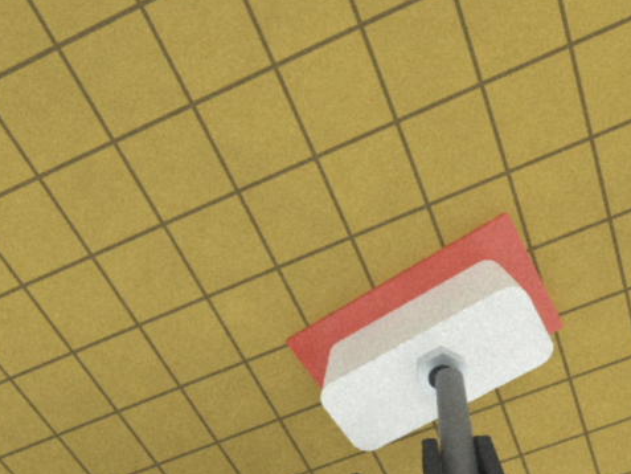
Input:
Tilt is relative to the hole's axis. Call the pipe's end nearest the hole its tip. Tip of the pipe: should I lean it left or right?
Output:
Left.
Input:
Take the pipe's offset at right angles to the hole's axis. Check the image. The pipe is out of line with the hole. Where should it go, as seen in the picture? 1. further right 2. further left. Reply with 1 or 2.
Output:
2
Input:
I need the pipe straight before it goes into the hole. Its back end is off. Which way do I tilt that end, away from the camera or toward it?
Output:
Toward the camera.
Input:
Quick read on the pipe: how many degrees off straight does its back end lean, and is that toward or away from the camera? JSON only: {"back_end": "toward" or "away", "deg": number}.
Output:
{"back_end": "away", "deg": 7.9}
